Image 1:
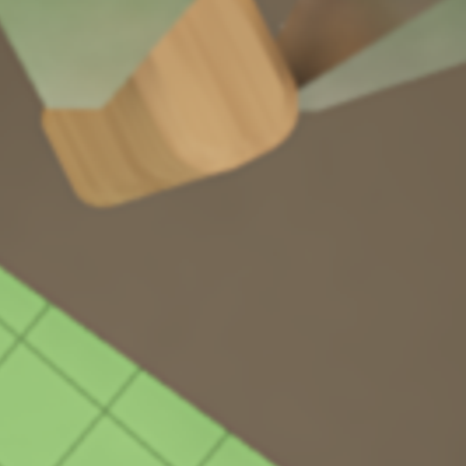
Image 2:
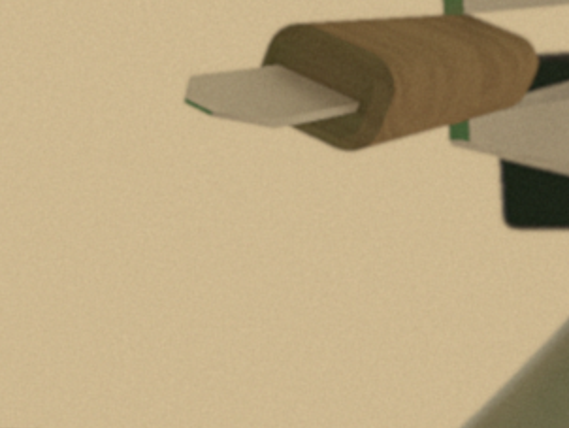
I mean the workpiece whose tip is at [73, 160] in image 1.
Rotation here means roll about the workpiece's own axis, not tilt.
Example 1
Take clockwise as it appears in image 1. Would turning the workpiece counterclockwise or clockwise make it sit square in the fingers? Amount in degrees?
Clockwise, 26°
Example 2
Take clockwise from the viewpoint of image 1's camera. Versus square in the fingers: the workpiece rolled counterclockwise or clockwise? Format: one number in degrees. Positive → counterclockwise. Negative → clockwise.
+26
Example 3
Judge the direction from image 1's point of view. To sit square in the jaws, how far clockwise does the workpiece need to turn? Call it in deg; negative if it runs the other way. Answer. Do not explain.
+26
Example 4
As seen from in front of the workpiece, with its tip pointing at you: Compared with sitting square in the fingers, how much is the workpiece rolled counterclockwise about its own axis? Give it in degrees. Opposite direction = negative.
-26
